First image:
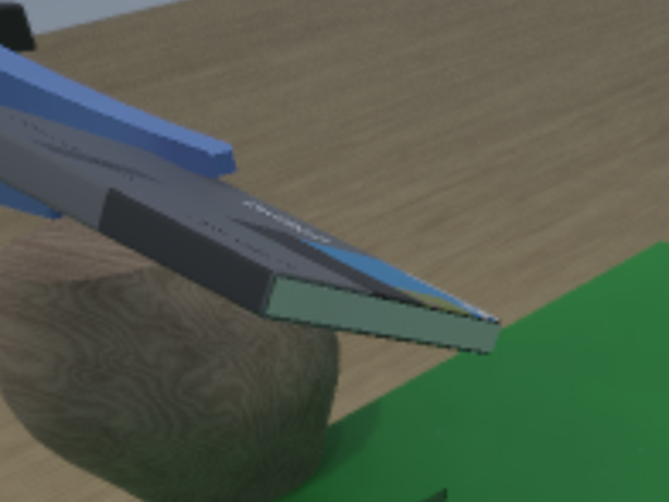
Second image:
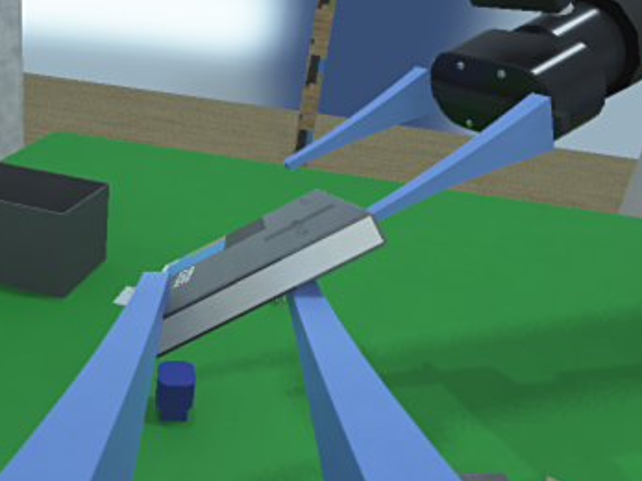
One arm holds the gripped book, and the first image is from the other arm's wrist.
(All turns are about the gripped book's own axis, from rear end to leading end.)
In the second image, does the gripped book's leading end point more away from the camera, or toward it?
away

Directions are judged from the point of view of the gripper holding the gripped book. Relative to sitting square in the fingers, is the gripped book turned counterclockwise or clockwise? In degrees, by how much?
counterclockwise, 27°
